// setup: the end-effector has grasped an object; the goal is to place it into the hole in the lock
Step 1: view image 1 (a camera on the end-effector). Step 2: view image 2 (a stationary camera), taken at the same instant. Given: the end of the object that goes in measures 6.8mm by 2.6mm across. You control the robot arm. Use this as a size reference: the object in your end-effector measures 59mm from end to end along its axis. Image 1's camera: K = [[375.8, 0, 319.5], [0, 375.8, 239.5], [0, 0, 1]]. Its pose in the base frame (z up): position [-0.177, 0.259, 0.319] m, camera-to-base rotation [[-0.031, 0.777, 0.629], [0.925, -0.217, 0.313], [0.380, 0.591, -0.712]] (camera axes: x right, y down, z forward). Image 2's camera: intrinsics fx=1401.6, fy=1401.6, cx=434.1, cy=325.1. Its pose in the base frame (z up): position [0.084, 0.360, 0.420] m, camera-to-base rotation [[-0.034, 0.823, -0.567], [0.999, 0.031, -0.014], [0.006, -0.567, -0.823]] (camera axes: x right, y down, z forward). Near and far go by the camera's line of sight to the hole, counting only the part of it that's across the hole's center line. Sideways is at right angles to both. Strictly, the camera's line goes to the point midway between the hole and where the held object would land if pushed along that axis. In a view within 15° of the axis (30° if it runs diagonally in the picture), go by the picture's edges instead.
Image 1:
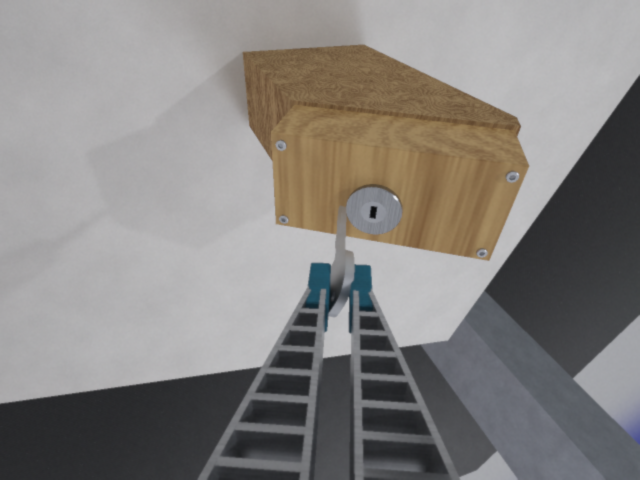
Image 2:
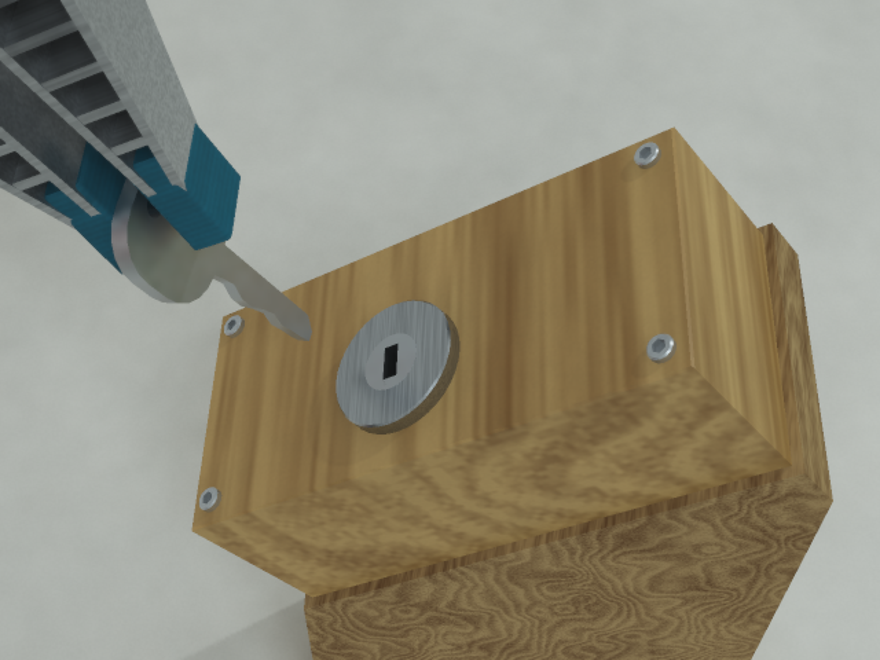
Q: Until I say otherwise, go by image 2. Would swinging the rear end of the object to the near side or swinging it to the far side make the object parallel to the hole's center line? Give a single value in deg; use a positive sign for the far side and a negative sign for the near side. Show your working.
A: If it were straight, the object would be seen about 53° from end-on
It's seen about 41° from end-on
Its rear end leans 53 - 41 = 12° to the near side, so its tip points to the far side
Final answer: 12
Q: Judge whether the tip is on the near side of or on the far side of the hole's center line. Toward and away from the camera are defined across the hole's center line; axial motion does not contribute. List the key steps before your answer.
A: Image 2: tip at [305, 336], hole at [390, 361]
Image 1: tip at [341, 207], hole at [373, 212]
Let g be the gap along the axis, d the offset away from image 2's camera, and s the offset downward in image 2
s ≈ 6.2 mm
In image 2 it looks 16.9 mm out along the axis: 0.76 g + 0.65 d - 0.01 s = 16.9
In image 1 it looks 1.0 mm out along the axis: 0.56 g - 0.55 d + 0.62 s = 1.0
Solving: g = 9.6 mm, d = 14.9 mm
Final answer: Far side
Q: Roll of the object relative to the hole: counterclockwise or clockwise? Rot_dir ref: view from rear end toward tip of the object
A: Clockwise
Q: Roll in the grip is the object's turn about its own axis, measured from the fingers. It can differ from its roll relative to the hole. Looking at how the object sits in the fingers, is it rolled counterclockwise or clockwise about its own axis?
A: Clockwise
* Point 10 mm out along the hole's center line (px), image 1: [370, 223]
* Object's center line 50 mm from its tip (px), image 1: [337, 290]
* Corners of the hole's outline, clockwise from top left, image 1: [370, 205], [377, 206], [375, 218], [369, 217]
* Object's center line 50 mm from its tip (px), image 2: [159, 216]
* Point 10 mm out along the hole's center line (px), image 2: [359, 337]
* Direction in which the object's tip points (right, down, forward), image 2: [0.44, 0.42, 0.79]
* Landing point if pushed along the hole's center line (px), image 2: [334, 357]
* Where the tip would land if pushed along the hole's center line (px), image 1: [345, 197]
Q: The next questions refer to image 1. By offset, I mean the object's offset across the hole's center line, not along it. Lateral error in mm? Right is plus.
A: -15.7 mm
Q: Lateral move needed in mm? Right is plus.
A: 15.7 mm
